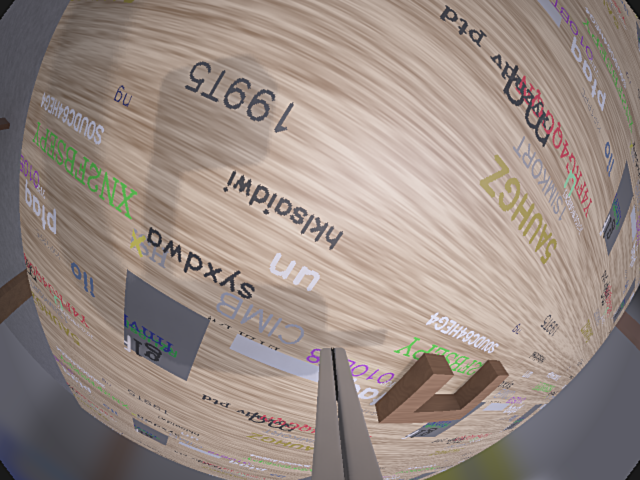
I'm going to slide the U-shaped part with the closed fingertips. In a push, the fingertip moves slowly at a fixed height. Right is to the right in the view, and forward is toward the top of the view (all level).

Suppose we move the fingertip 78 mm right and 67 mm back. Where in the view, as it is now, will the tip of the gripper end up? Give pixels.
(437, 398)

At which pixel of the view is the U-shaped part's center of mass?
(440, 398)

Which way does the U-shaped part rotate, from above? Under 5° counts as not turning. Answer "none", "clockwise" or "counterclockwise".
none
